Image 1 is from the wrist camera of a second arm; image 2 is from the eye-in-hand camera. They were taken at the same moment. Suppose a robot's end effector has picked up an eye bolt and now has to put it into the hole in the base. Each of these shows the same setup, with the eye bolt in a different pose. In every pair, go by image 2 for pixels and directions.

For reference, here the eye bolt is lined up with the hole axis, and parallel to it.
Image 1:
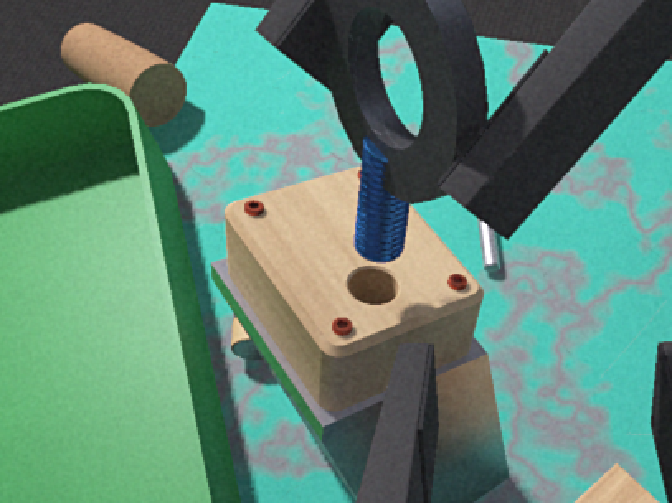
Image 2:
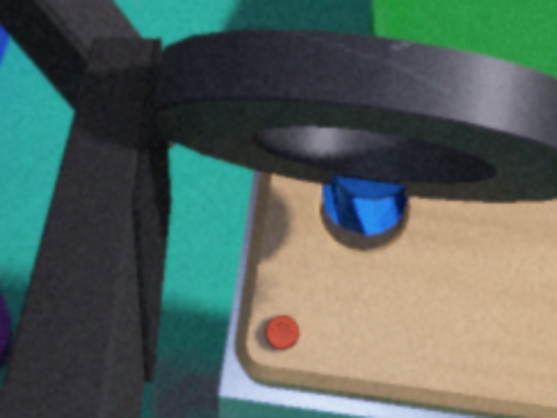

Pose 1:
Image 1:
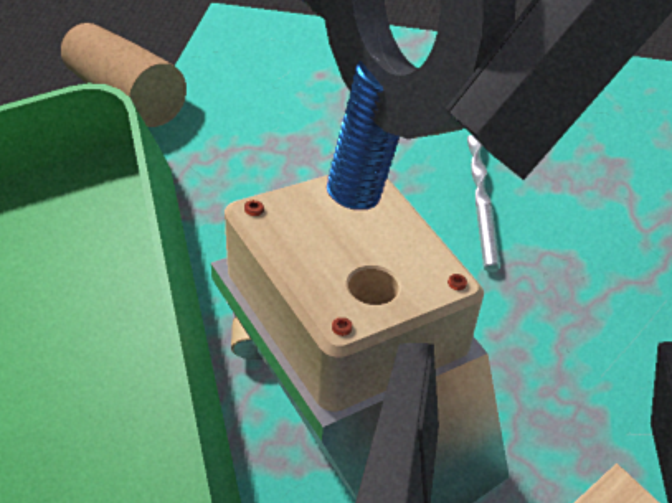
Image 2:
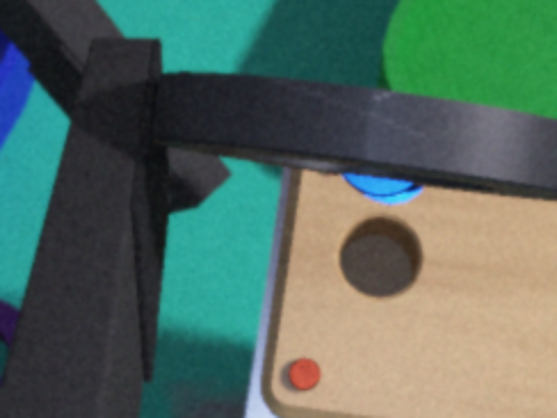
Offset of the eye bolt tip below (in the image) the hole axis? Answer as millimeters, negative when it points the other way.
-7.4
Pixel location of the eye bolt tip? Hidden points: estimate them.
(390, 160)
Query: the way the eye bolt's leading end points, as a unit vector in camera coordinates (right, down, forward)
[0.05, 0.12, 0.99]

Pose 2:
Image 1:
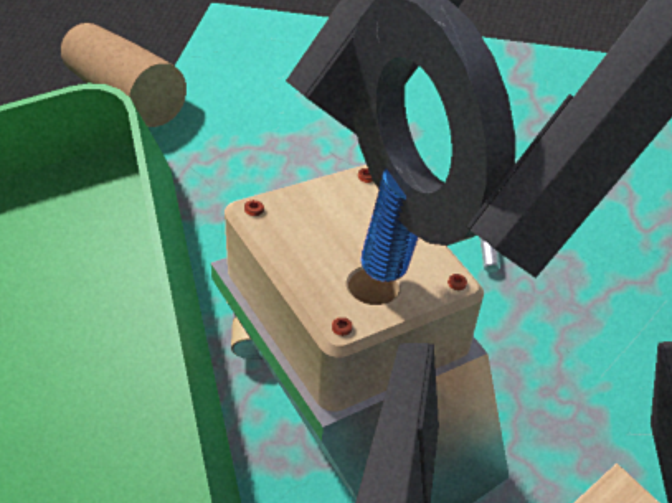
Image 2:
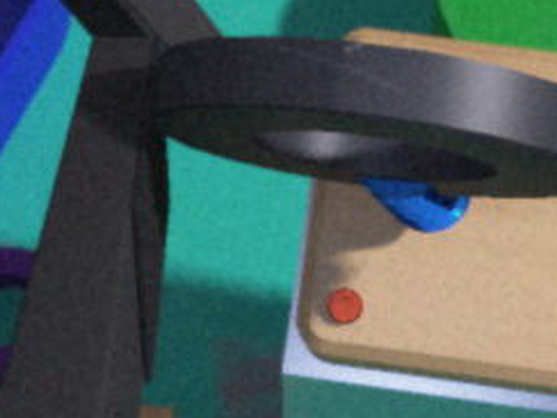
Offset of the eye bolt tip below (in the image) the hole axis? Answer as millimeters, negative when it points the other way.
+2.3
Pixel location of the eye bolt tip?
(429, 190)
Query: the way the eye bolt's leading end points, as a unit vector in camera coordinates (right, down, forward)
[0.17, 0.24, 0.96]

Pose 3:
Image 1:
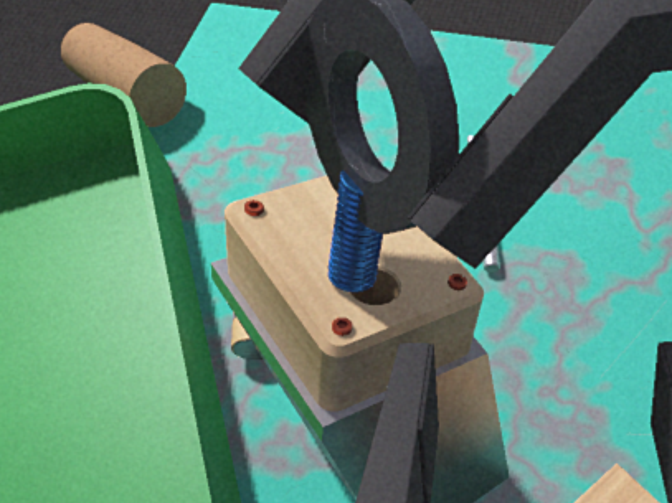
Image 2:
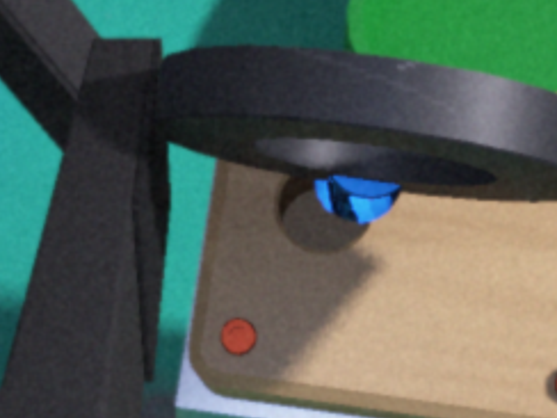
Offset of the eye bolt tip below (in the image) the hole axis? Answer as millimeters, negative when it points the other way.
-2.8
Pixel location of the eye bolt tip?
(358, 179)
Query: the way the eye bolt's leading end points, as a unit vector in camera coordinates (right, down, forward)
[-0.04, 0.20, 0.98]

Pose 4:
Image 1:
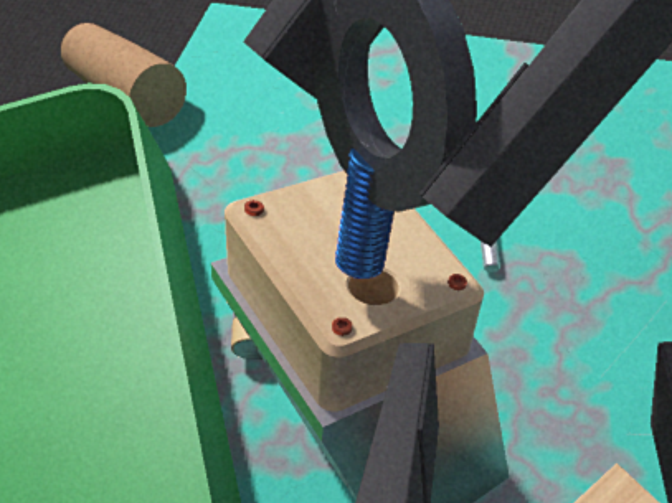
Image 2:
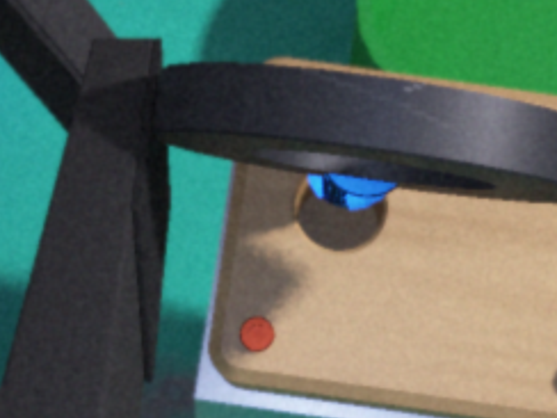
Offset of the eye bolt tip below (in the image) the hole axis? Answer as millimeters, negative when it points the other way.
-3.5
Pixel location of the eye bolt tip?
(350, 165)
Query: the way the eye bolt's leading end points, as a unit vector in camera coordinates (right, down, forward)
[-0.06, 0.14, 0.99]
